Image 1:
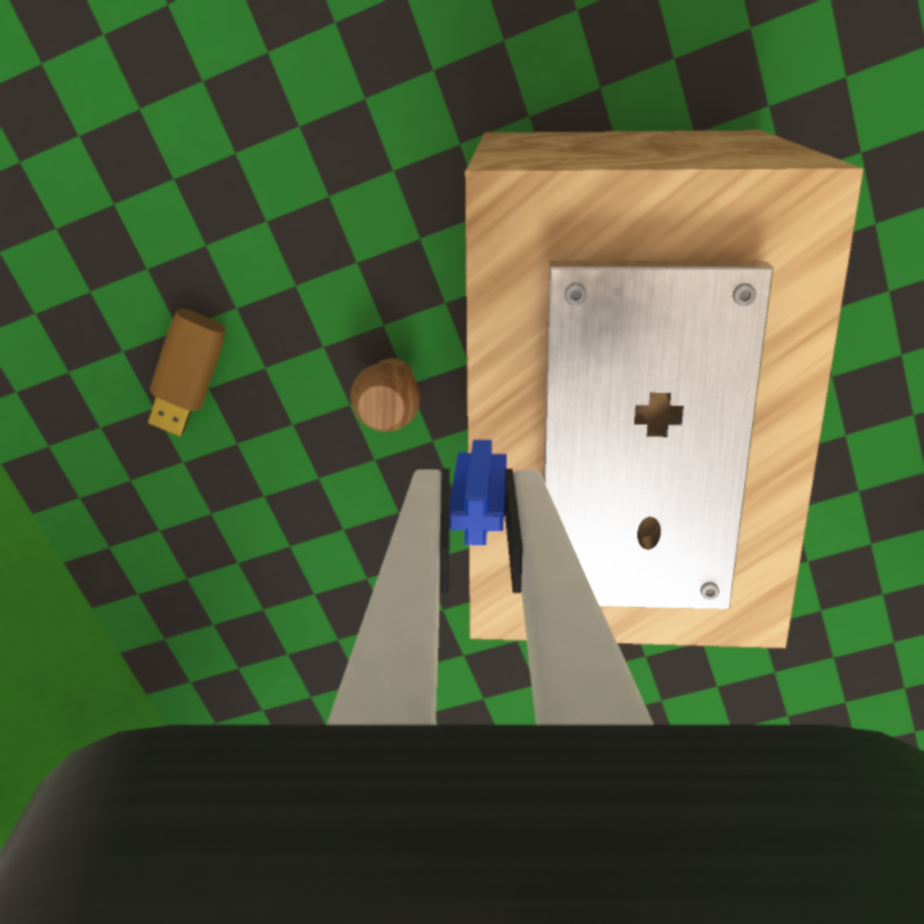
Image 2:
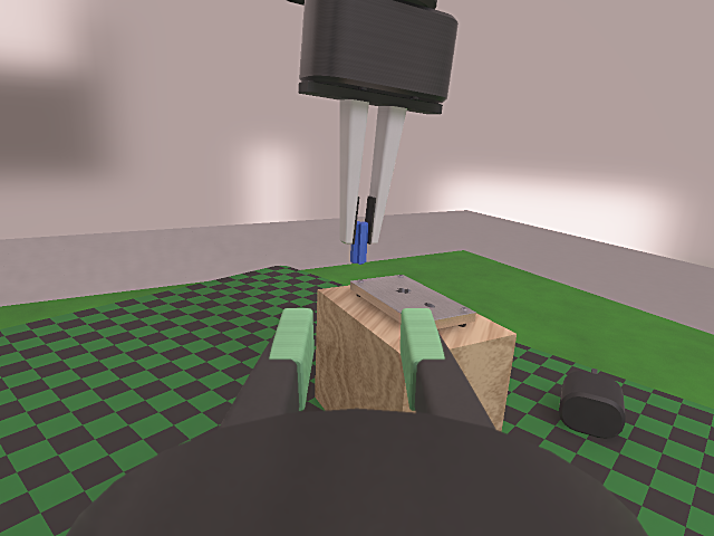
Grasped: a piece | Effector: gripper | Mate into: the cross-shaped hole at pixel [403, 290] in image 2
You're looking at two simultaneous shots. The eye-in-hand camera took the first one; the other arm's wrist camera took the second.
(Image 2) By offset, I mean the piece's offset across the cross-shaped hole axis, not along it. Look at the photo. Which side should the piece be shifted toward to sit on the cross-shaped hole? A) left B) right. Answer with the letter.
B

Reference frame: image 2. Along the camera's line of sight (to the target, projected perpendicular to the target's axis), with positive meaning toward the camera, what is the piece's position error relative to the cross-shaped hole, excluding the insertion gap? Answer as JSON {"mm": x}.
{"mm": 21.0}

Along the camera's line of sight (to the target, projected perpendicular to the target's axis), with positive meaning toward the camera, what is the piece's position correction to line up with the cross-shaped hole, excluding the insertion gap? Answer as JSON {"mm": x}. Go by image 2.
{"mm": -21.0}
